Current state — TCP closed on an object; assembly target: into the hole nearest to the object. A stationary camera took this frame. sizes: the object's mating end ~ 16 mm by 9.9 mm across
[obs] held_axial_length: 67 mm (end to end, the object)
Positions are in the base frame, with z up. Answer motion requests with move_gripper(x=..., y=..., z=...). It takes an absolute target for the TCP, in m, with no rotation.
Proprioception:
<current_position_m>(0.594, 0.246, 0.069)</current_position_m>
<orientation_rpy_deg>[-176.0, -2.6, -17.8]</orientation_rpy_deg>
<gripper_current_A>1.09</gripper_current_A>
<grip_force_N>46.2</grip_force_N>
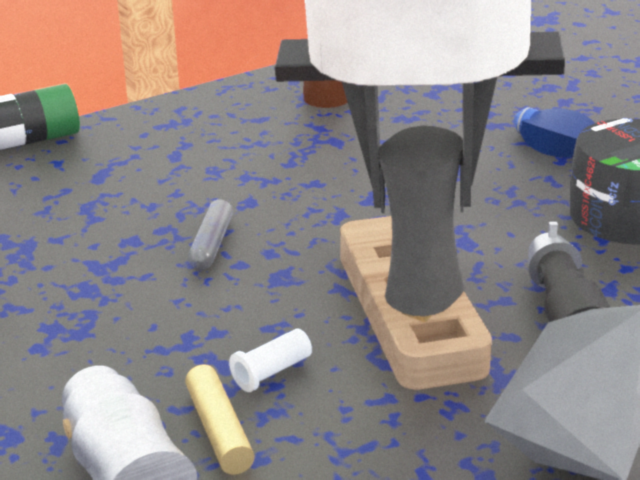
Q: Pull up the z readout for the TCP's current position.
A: 0.069 m

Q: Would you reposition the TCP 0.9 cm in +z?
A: move_gripper(x=0.594, y=0.246, z=0.078)

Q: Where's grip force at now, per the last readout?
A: 46.2 N

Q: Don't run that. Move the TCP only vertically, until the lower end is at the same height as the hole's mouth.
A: move_gripper(x=0.594, y=0.246, z=0.059)
